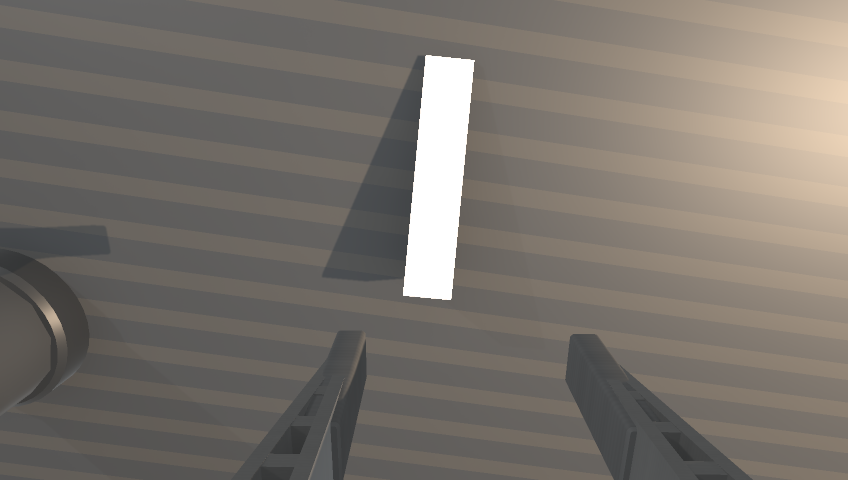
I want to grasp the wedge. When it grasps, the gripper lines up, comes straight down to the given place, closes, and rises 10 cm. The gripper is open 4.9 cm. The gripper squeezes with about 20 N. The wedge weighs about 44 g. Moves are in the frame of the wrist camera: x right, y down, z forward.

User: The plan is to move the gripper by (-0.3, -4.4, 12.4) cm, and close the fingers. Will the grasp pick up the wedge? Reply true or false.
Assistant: true

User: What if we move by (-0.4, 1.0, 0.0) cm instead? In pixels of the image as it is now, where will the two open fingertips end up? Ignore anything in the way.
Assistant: (348, 395) and (548, 398)
